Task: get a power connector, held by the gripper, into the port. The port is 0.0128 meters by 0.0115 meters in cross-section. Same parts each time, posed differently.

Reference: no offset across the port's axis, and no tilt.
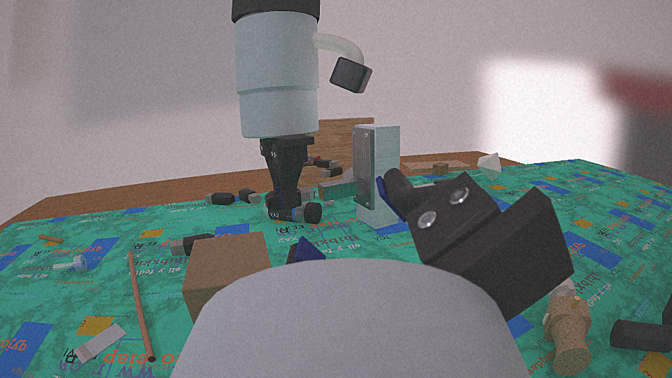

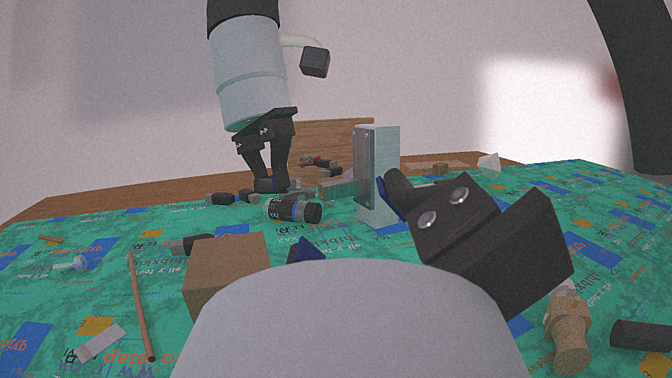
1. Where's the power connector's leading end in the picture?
(301,183)

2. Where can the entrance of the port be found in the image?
(320,192)

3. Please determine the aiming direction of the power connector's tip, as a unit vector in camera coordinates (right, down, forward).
[1.00, -0.03, -0.01]

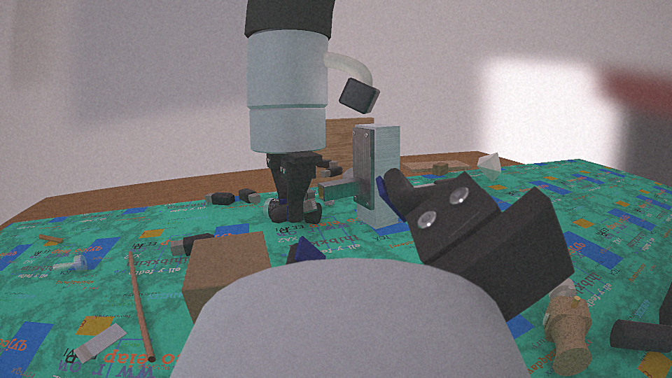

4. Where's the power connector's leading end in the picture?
(315,204)

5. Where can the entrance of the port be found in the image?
(320,192)

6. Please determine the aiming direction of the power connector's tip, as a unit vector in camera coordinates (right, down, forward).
[0.95, -0.26, 0.15]

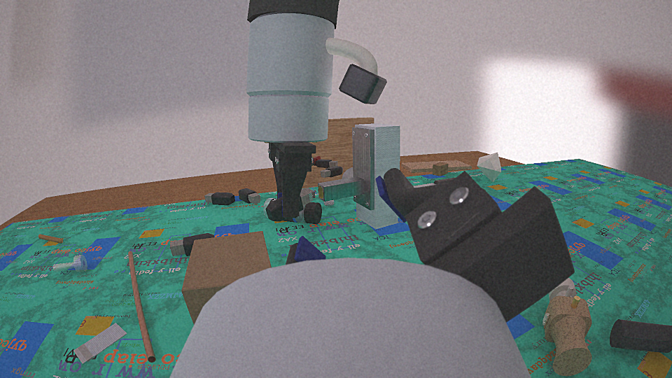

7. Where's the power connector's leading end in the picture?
(309,195)

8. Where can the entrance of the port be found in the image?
(320,192)

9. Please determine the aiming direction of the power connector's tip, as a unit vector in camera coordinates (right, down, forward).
[0.73, -0.37, 0.58]

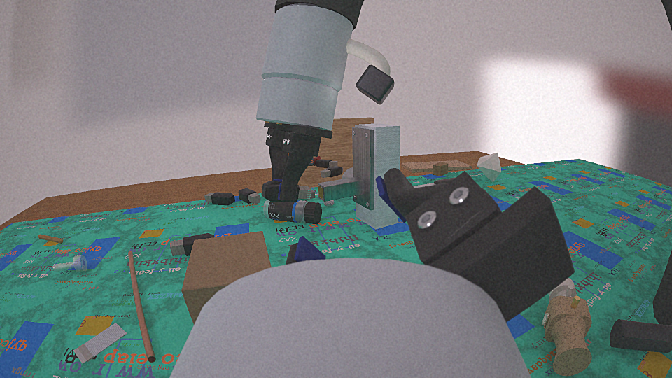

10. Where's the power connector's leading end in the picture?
(308,193)

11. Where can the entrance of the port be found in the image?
(320,192)

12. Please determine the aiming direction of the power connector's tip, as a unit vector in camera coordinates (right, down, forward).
[0.84, 0.06, 0.54]
